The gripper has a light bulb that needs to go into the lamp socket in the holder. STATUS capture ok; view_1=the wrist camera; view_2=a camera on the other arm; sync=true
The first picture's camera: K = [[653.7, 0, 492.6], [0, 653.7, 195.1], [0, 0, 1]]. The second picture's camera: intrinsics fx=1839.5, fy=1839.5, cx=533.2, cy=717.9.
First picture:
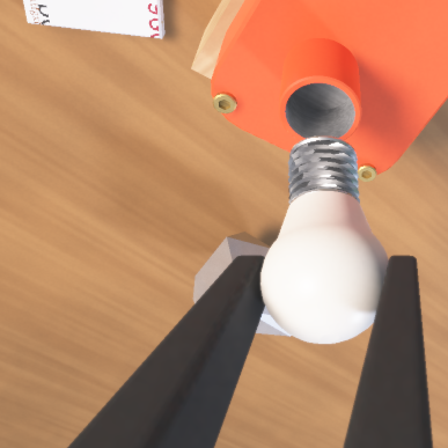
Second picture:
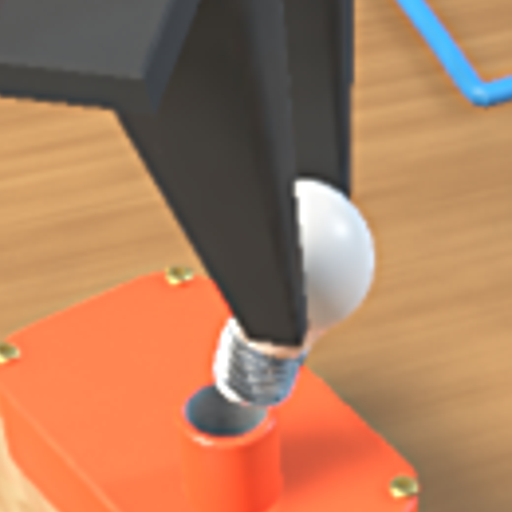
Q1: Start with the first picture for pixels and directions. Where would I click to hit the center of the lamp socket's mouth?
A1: (320, 113)
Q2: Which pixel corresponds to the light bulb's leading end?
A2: (323, 154)
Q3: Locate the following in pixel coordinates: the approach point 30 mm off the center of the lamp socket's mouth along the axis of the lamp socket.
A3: (318, 198)
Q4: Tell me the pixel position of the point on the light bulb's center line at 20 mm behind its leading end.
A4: (326, 237)
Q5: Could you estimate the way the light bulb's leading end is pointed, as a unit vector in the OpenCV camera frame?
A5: [-0.17, -0.82, 0.54]
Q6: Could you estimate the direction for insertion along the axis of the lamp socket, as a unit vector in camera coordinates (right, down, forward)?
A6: [-0.19, -0.60, 0.77]
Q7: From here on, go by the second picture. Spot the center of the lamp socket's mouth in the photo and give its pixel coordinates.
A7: (226, 409)
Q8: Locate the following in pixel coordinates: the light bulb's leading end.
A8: (252, 378)
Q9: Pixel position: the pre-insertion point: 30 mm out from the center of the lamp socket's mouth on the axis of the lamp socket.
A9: (213, 269)
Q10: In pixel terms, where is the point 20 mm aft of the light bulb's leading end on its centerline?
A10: (283, 297)
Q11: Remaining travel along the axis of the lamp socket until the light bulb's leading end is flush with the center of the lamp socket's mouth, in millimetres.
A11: 8 mm
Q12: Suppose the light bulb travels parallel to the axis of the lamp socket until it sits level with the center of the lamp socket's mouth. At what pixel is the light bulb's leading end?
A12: (254, 415)
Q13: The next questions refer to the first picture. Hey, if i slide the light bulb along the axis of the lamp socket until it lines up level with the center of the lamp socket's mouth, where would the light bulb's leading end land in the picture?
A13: (323, 133)
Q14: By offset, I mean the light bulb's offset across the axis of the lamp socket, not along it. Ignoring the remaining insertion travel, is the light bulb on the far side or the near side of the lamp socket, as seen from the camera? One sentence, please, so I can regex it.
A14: It is on the far side.
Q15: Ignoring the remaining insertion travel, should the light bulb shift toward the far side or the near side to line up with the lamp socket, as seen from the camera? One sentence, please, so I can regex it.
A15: It should shift toward the near side.
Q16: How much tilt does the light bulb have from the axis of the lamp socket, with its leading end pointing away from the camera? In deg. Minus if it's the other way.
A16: -18
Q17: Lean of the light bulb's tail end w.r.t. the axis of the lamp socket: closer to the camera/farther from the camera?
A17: Farther
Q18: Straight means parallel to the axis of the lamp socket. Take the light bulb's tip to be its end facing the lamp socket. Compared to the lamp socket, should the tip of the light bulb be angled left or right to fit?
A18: Right.
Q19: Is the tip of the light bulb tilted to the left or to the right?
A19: The tip is tilted to the left.
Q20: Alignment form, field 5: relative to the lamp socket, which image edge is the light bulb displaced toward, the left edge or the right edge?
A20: Right edge
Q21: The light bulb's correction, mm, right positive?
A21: -1 mm
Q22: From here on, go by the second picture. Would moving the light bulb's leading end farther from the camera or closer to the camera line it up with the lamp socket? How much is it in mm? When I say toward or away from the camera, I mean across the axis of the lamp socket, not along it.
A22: 2 mm farther
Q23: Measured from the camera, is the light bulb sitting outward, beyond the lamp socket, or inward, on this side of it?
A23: Inward
